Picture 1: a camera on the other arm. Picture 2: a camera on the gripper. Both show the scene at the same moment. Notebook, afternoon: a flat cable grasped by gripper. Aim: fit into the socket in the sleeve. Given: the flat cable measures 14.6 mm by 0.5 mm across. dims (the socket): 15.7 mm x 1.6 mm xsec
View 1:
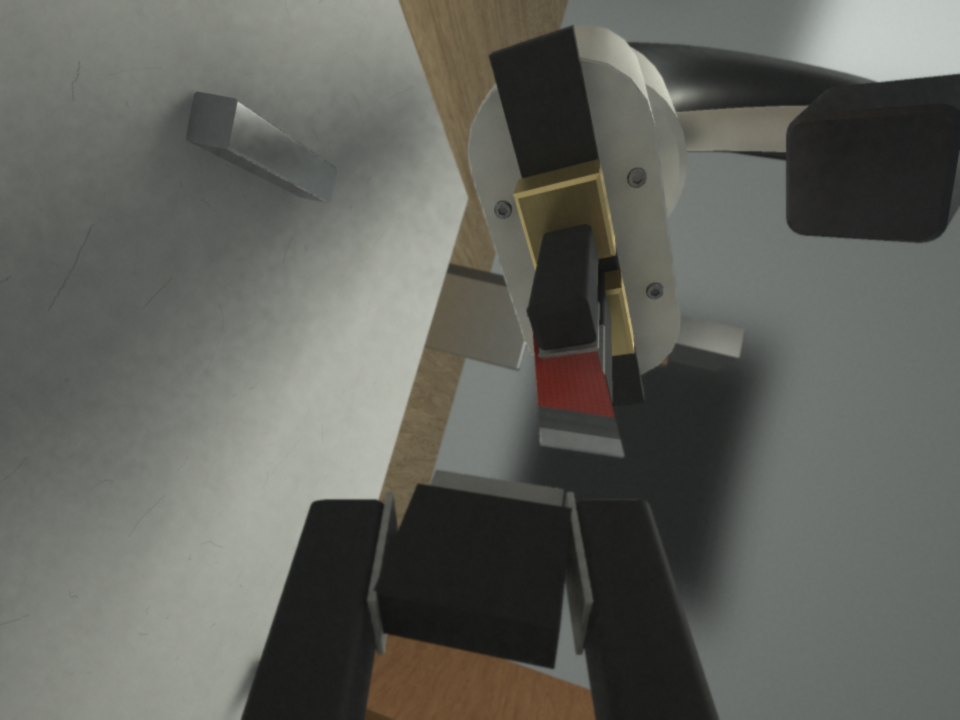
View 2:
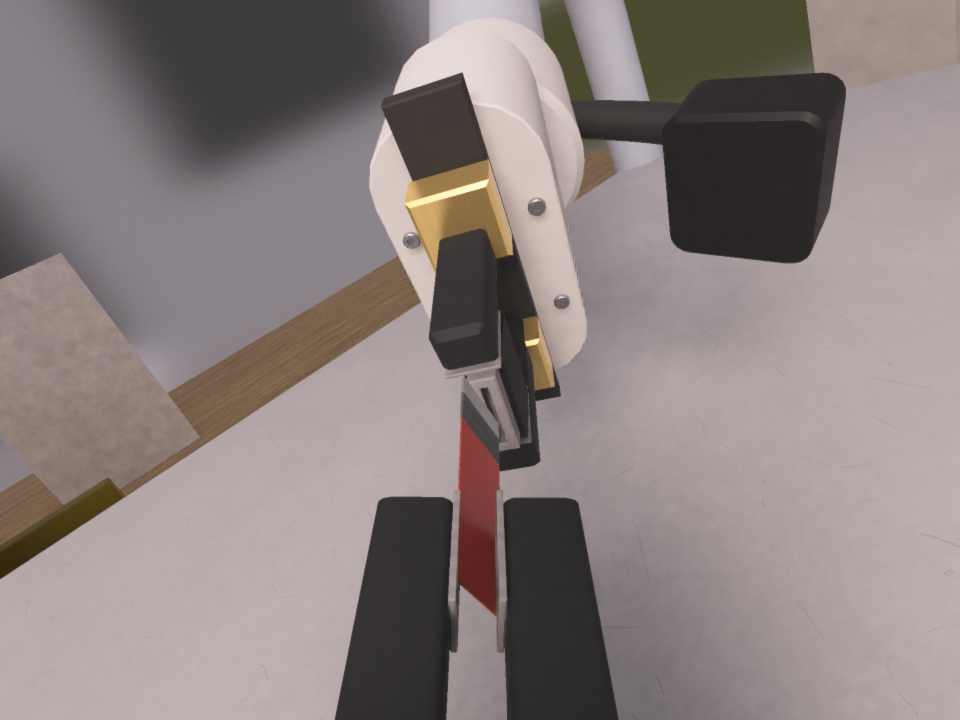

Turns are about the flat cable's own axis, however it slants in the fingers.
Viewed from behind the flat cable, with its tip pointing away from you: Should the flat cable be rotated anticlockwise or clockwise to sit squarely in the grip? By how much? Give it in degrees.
26.9 degrees clockwise
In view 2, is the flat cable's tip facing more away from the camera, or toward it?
away
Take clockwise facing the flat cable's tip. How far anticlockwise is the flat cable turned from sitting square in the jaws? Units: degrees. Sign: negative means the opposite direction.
-26.9
